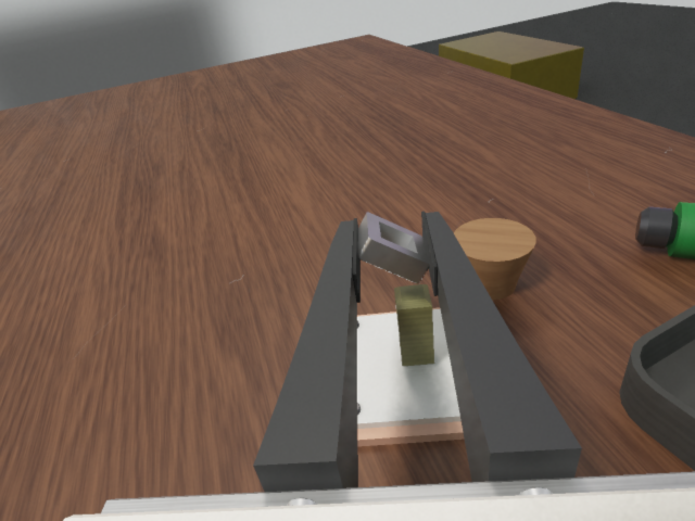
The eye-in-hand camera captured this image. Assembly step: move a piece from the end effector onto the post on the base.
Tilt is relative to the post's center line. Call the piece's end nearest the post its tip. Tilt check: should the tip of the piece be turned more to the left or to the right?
right
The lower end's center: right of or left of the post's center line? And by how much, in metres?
left, 0.007 m
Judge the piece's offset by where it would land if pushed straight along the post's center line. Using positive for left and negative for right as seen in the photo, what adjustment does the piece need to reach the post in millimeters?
-7 mm
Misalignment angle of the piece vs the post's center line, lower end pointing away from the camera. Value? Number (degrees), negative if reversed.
-9
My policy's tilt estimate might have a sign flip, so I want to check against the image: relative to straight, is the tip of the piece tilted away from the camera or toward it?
The tip is tilted toward the camera.
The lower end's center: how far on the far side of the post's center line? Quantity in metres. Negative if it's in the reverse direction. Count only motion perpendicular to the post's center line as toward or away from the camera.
0.000
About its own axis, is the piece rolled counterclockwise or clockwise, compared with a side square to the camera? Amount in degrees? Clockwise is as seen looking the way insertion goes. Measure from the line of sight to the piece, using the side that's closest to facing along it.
counterclockwise, 16°
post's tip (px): (412, 292)
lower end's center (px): (386, 256)
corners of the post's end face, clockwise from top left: (399, 286), (422, 284), (425, 298), (401, 300)
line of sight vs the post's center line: 51°
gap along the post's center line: 0.016 m
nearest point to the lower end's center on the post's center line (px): (409, 253)
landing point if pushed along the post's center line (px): (390, 294)
